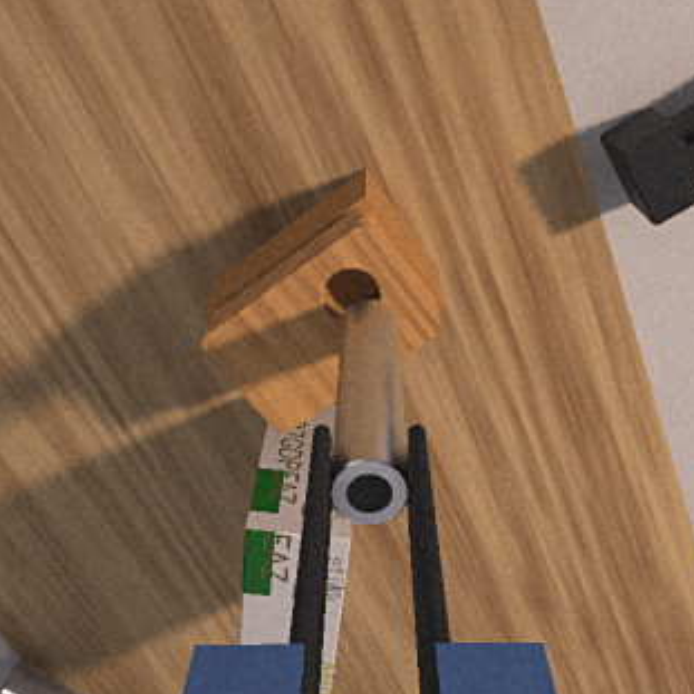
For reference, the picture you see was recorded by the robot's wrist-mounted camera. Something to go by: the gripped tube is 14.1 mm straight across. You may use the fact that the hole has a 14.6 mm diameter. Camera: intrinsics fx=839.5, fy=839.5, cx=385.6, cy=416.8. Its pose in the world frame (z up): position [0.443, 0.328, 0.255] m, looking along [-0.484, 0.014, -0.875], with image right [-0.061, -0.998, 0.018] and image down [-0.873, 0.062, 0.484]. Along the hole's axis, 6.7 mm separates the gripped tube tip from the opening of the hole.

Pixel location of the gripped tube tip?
[369, 325]
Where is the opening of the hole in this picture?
[351, 296]
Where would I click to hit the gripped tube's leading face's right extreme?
[396, 326]
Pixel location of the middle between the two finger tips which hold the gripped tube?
[369, 465]
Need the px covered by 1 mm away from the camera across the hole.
3.7
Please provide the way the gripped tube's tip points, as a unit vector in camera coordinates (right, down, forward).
[-0.02, -0.48, 0.87]
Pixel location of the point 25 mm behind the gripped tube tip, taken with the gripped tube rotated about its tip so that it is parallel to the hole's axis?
[369, 368]
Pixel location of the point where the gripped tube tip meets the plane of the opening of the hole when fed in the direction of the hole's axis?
[369, 315]
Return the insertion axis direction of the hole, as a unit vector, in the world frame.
[0.00, 0.00, -1.00]
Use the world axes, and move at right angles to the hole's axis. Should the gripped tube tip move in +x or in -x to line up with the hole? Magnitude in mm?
5.7 mm +x
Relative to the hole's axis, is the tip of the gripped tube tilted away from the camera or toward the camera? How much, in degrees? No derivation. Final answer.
0°
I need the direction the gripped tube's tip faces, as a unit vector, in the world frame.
[0.00, 0.00, -1.00]
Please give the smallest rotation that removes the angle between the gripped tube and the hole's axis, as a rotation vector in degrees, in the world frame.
[0, 0, 0]
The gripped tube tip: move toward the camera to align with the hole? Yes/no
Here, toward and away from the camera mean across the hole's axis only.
Yes
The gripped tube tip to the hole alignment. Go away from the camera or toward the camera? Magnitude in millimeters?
5.3 mm toward
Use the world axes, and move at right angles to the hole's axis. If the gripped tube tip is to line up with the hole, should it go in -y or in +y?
+y
